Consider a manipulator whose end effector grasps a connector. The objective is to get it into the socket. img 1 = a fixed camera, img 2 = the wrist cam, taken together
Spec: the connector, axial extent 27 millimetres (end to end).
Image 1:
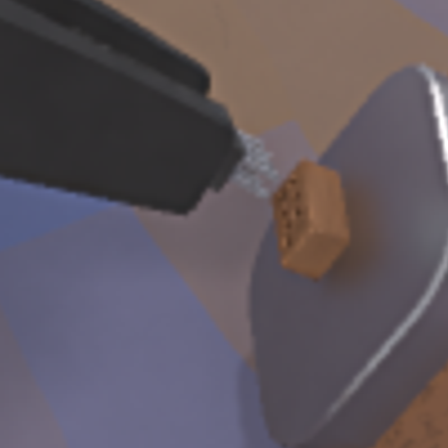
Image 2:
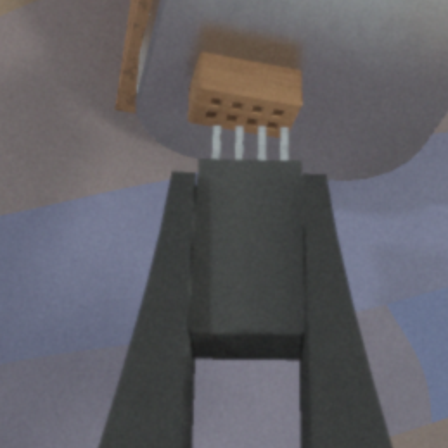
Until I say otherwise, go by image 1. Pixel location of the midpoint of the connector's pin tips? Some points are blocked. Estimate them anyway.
(264,170)
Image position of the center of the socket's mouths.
(290,211)
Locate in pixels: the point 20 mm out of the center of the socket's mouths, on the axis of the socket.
(144,152)
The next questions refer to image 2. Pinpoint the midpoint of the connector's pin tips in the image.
(250,136)
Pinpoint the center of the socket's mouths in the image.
(244,114)
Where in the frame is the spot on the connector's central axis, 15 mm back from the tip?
(248,243)
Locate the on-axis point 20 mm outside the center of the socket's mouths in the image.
(242,257)
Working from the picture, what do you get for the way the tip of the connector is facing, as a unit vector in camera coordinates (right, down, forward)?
[-0.01, -0.83, 0.55]
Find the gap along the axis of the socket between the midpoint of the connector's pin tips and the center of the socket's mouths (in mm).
6.1
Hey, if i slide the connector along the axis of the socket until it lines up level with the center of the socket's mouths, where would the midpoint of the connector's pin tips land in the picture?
(251,94)
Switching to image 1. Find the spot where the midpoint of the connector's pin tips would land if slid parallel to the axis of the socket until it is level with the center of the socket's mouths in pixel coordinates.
(308,188)
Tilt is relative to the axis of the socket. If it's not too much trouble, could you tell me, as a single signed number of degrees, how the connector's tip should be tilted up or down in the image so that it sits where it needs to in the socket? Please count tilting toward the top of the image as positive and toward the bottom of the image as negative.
+4.0°
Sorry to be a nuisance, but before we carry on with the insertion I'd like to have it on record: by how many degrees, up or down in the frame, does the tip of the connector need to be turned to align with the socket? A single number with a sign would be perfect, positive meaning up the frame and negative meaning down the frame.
+4.0°
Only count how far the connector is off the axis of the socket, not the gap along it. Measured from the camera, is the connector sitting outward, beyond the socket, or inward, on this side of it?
Inward
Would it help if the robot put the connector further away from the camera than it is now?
Yes
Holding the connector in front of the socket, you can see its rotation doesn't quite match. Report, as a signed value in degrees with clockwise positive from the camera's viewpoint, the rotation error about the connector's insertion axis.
-14.2 degrees
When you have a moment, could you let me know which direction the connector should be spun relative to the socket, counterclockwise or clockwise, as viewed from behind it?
Clockwise
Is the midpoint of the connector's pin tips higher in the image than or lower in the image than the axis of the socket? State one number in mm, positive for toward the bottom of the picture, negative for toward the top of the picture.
-3.3
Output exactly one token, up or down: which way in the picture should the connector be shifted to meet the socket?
down
